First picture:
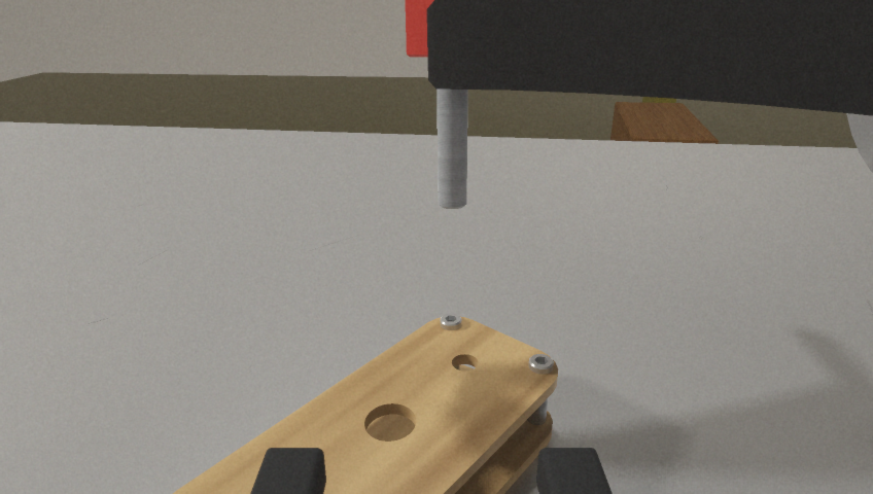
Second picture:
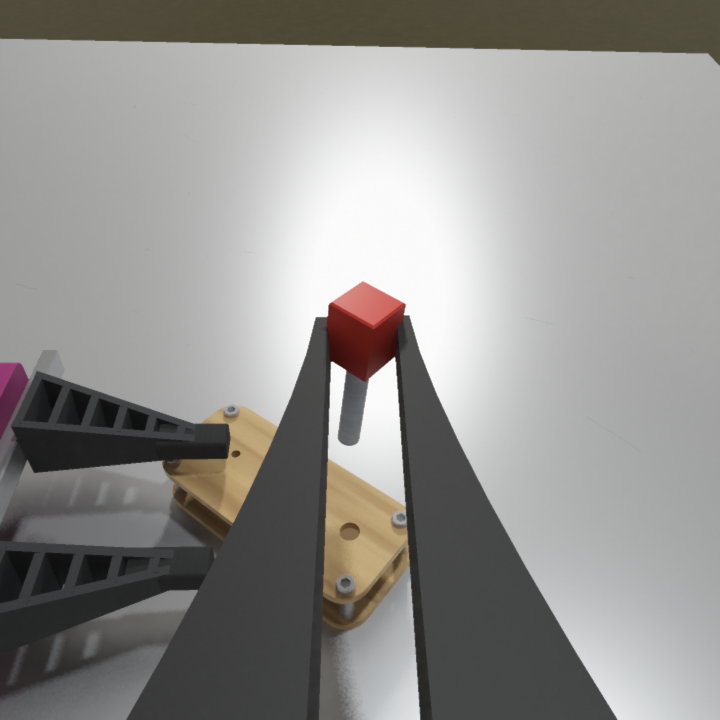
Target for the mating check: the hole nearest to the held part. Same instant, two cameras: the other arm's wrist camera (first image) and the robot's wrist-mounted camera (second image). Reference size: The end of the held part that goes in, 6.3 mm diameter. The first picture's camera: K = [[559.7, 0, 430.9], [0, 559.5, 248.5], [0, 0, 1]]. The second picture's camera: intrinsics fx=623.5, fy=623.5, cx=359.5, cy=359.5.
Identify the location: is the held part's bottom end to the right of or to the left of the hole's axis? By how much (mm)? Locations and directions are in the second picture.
0.9 mm right
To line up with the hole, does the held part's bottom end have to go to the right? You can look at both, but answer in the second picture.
No
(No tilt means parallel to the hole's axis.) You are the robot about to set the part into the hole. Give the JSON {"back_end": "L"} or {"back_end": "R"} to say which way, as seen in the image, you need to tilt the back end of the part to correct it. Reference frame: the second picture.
{"back_end": "L"}
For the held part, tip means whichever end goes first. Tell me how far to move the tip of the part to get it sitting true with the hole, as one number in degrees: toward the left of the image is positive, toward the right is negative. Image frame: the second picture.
-7°
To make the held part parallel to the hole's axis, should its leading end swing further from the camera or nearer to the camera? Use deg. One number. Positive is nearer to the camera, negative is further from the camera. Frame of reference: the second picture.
0
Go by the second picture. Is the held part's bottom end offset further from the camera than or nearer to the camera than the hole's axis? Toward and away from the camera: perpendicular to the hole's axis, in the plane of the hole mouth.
Further
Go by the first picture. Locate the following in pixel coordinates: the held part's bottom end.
(452, 205)
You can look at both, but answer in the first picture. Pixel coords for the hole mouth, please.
(464, 362)
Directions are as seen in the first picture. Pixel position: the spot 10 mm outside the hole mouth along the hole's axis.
(465, 329)
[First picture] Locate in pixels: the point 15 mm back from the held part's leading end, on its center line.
(452, 136)
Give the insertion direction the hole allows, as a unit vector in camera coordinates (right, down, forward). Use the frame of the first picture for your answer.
[0.02, 0.89, 0.45]
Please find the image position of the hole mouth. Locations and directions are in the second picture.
(349, 531)
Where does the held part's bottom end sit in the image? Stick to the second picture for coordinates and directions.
(348, 438)
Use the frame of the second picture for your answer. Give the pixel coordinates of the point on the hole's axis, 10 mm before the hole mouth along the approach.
(348, 513)
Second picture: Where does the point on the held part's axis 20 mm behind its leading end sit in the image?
(355, 388)
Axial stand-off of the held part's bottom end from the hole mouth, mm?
42.2 mm
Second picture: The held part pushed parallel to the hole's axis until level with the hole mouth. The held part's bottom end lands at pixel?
(352, 523)
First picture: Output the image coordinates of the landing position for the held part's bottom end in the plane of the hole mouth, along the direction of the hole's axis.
(452, 360)
